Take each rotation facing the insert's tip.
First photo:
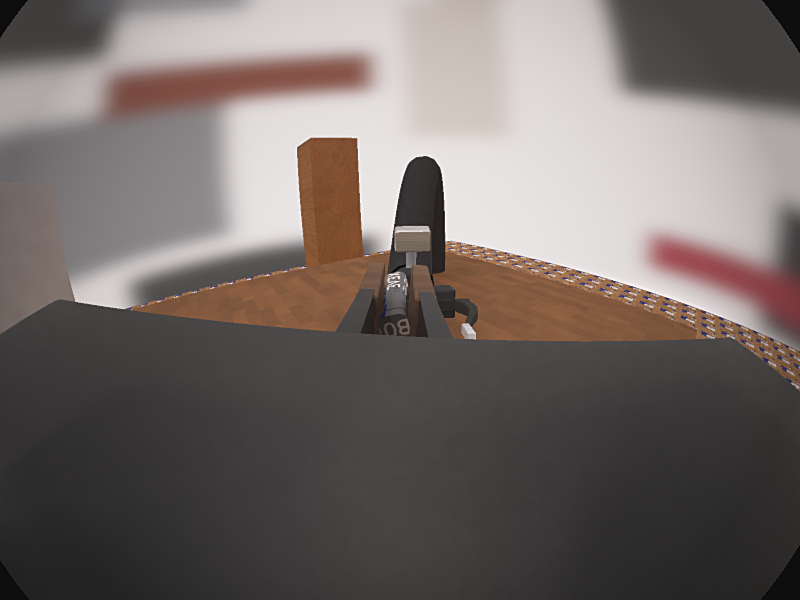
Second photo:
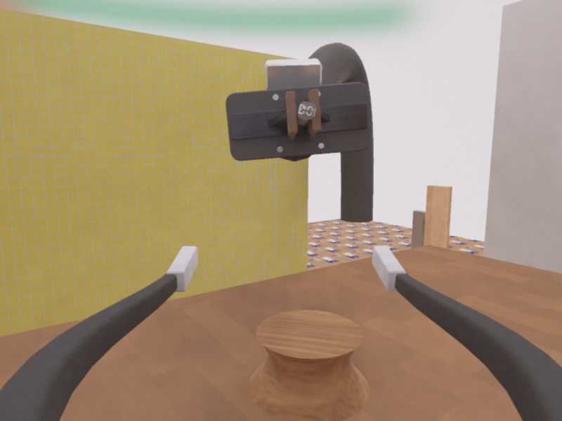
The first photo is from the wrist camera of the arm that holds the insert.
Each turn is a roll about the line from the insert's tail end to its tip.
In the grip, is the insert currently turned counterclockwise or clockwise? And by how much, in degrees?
Clockwise, 17 degrees
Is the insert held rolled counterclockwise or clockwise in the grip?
Clockwise
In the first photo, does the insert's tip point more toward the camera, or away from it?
Away
